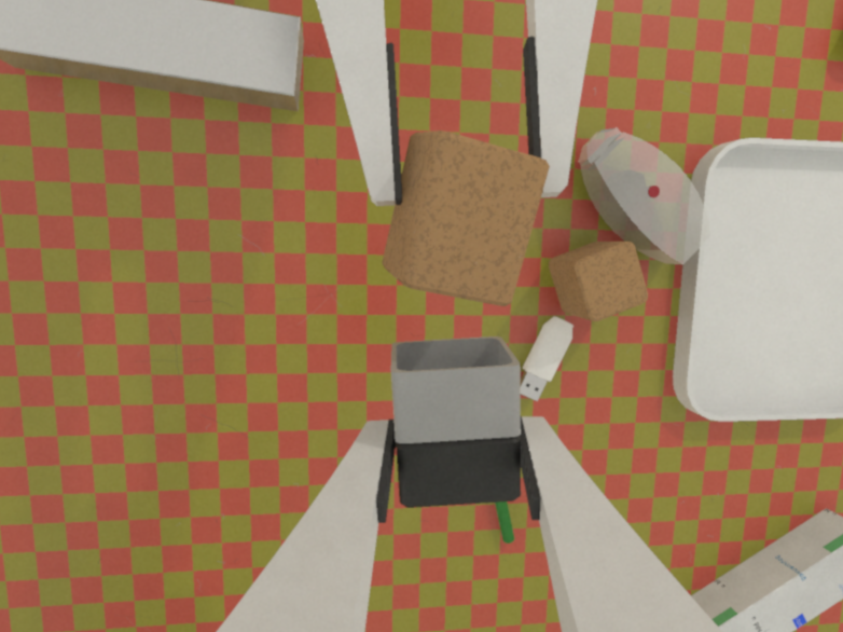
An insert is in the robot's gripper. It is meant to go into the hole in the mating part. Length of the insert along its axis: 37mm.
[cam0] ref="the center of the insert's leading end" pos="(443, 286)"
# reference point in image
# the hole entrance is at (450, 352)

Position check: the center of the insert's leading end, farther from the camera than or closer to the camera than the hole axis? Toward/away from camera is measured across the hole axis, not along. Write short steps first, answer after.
Leading end at (443, 286), hole at (450, 352)
Gap along the axis ≈ 19.3 mm
Pushed straight in, it lands at (445, 355)
Its miss has a component of 2.5 px closer to the camera
Scale that way ≈ 0.93 px/mm
Offset = 2.5 / 0.93 = 2.7 mm
Answer: closer
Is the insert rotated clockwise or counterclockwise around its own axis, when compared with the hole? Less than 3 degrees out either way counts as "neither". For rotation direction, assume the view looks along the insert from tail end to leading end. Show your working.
Across its leading end, its midline runs from (394, 276) to (489, 295)
Matched to the hole, that would run from (392, 274) to (492, 298)
So it's rolled about 13° counterclockwise
Answer: counterclockwise
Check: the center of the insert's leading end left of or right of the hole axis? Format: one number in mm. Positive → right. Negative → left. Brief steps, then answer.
Leading end at (443, 286), hole at (450, 352)
Gap along the axis ≈ 19.3 mm
Pushed straight in, it lands at (445, 355)
Its miss has a component of 5.2 px left
Scale that way ≈ 3.58 px/mm
Offset = 5.2 / 3.58 = 1.5 mm
Answer: -1.5
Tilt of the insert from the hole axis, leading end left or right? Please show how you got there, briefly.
Leading end at (443, 286)
30 mm back along its center line: (471, 173)
If it were straight, that would be at (438, 170)
The difference has a component of 32.9 px right
At about 3.91 px/mm, that's 32.9 / 3.91 = 8.4 mm
Its tail end leans asin(8.4 / 30) = 16° that way, so its leading end points left
Answer: left
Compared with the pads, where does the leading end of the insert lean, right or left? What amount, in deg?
left, 16 degrees
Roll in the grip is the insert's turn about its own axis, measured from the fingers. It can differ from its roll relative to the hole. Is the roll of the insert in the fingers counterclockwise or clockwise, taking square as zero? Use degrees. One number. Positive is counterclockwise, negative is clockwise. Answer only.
+13
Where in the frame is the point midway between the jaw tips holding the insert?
(468, 198)
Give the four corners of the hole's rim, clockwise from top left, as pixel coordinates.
(396, 343), (497, 337), (515, 364), (395, 371)
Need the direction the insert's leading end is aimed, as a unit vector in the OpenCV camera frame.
[-0.23, 0.94, 0.25]
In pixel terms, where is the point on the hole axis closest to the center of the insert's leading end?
(448, 284)
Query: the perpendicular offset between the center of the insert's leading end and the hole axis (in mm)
3.0 mm
